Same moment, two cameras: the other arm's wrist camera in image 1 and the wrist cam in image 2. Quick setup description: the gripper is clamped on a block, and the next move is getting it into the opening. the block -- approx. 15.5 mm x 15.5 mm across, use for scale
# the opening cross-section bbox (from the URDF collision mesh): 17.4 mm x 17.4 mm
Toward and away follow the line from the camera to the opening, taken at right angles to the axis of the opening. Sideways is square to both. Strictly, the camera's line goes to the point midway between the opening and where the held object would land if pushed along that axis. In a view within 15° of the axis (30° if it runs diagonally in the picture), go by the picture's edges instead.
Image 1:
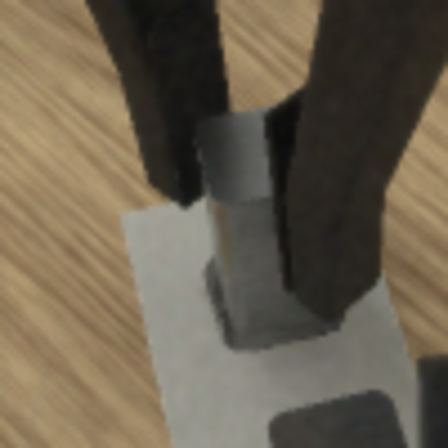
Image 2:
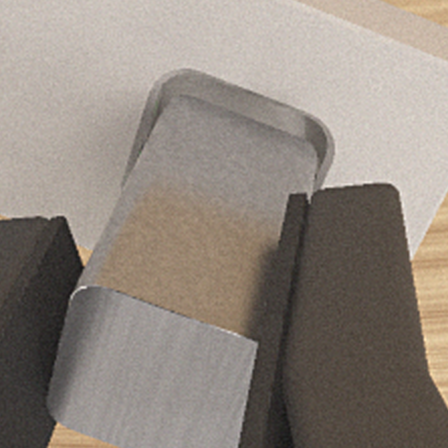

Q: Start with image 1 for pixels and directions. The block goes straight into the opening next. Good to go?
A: Yes. It's lined up and straight, so slide it straight in.
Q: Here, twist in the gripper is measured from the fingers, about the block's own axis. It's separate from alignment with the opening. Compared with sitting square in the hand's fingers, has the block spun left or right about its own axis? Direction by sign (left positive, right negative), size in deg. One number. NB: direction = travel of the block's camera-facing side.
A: +31
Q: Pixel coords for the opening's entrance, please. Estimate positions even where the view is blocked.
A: (276, 291)
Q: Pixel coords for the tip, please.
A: (276, 284)
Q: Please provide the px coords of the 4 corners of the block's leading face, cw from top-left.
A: (212, 255), (316, 231), (342, 314), (235, 339)
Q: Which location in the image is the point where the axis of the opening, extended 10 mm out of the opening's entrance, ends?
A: (270, 249)
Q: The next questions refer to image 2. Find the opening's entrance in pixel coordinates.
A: (224, 172)
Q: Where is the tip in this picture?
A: (223, 182)
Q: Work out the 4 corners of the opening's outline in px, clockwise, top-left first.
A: (166, 65), (337, 131), (278, 267), (121, 209)
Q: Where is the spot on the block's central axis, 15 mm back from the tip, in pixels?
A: (192, 274)
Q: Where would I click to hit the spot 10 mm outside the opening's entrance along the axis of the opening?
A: (205, 228)
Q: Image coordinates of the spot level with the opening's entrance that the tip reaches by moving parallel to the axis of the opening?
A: (225, 174)
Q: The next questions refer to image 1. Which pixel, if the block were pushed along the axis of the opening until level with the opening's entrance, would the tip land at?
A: (277, 290)
